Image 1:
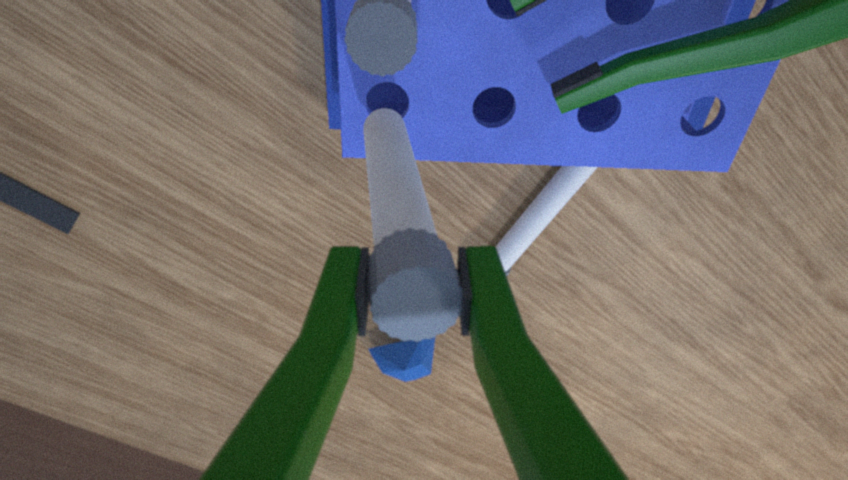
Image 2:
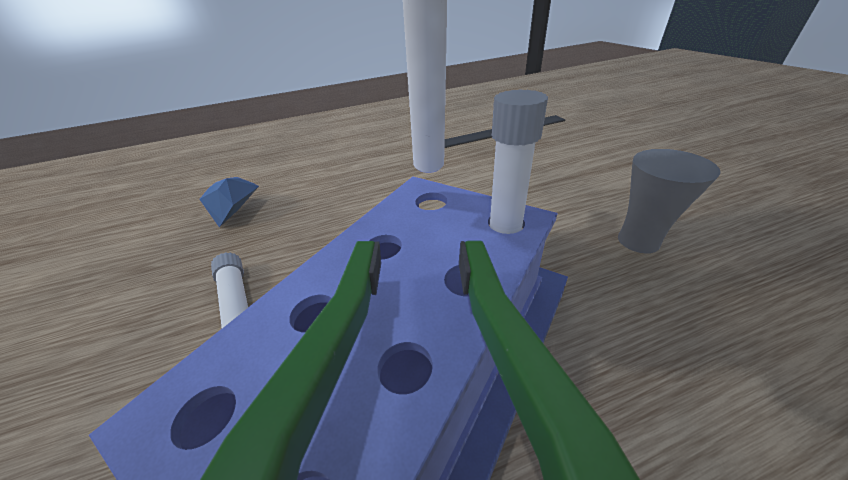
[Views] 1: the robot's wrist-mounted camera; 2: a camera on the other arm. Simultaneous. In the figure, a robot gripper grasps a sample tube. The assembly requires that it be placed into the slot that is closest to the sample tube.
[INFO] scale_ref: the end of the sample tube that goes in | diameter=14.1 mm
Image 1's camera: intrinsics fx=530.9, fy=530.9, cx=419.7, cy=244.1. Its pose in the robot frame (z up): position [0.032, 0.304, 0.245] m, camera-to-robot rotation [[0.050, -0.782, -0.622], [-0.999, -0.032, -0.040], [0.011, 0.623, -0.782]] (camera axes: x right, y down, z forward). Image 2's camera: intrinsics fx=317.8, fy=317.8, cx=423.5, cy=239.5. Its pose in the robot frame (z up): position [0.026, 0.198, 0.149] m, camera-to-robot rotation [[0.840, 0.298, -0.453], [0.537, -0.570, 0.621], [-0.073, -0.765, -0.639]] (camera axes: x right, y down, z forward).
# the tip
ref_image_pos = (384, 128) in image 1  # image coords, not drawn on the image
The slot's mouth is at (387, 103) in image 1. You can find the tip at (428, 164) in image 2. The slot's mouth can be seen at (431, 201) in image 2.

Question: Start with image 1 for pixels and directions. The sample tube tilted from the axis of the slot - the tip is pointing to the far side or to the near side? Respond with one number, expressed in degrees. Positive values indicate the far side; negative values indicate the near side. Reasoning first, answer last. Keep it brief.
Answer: If it were straight, the sample tube would be seen about 26° from end-on
It's seen about 20° from end-on
Its tail end leans 26 - 20 = 6° to the near side, so its tip points to the far side
Answer: 6

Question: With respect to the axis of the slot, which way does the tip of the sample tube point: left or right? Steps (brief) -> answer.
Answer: Tip at (384, 128)
50 mm back along its center line: (396, 195)
If it were straight, that would be at (376, 214)
The difference has a component of 18.7 px right
At about 3.88 px/mm, that's 18.7 / 3.88 = 4.8 mm
Its tail end leans asin(4.8 / 50) = 6° that way, so its tip points left
Answer: Left

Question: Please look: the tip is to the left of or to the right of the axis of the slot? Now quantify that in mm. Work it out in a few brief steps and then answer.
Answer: Tip at (384, 128), slot at (387, 103)
Gap along the axis ≈ 19.7 mm
Pushed straight in, it lands at (386, 103)
Its miss has a component of 0.9 px left
Scale that way ≈ 2.76 px/mm
Offset = 0.9 / 2.76 = 0.3 mm
Answer: Left, 0.3 mm

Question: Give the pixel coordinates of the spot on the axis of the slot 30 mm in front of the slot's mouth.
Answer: (383, 142)

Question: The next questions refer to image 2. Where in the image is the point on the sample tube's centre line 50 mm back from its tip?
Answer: (425, 42)

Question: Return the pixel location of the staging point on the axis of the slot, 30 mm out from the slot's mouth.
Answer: (427, 143)

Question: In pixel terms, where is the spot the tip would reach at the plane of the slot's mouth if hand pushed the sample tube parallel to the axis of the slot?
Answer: (431, 200)

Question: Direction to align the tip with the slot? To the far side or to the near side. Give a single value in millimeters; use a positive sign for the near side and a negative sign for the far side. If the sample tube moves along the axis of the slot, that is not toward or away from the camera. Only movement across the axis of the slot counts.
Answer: 0.4
